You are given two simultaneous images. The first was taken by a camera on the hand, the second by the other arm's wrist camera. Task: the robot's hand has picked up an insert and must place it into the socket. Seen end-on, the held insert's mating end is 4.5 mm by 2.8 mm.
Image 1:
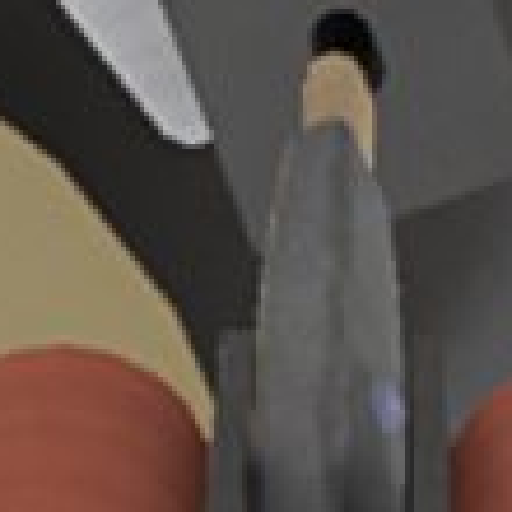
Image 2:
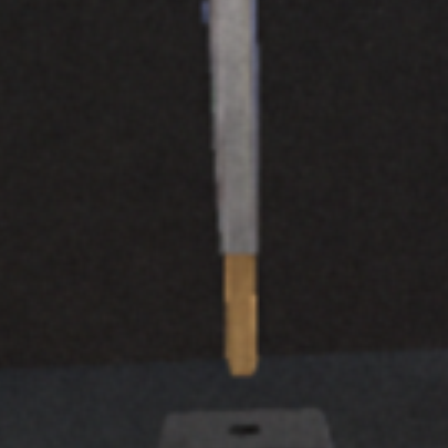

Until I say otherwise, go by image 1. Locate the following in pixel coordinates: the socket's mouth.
(347, 55)
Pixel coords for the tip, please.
(340, 84)
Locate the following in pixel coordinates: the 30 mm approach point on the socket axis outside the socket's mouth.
(313, 259)
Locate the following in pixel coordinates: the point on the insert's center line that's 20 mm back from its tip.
(334, 262)
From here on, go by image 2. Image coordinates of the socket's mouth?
(244, 429)
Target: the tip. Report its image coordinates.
(242, 374)
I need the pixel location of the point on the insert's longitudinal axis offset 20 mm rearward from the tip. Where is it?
(236, 167)
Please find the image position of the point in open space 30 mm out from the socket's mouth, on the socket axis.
(235, 121)
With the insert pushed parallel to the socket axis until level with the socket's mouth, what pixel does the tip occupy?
(244, 430)
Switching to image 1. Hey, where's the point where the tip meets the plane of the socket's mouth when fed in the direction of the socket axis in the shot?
(345, 51)
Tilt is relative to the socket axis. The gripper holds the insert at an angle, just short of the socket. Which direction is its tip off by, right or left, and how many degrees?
Left, 3 degrees
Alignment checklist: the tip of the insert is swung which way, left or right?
left
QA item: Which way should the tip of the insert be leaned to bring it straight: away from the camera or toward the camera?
The tip should be leaned 5° away from the camera.
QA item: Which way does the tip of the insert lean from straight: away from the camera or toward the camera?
The tip leans 5° toward the camera.
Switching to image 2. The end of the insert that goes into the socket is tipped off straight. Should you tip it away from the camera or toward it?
away
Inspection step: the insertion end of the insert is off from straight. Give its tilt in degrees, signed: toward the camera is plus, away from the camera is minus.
6°
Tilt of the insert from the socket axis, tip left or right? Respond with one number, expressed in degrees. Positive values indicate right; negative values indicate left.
0
